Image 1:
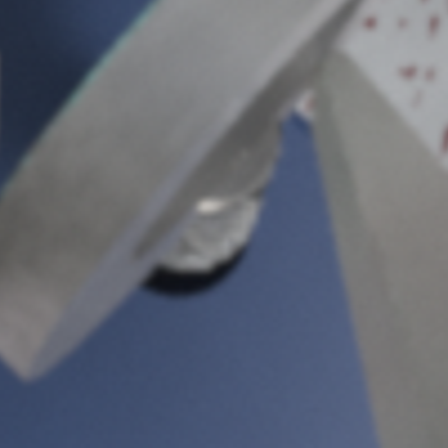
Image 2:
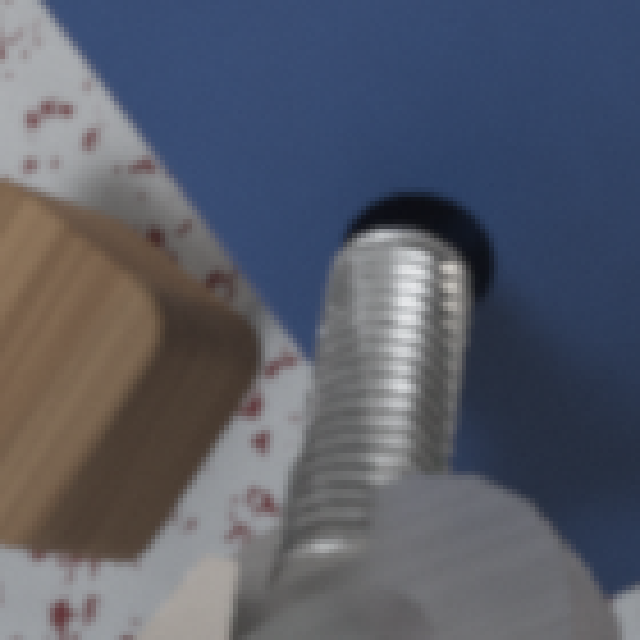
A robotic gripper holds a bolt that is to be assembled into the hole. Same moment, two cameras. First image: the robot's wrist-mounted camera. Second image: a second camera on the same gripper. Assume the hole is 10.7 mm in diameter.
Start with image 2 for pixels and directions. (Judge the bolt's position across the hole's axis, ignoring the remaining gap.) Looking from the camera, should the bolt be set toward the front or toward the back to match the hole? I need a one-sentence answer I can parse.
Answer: It should be set toward the front.
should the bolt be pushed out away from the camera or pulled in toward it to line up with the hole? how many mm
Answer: pulled in toward the camera, 1 mm
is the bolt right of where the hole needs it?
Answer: no
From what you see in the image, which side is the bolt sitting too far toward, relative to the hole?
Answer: The left
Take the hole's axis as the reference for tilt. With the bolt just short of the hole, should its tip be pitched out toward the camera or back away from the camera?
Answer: Back away from the camera
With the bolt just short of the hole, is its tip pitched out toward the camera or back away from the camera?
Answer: Out toward the camera
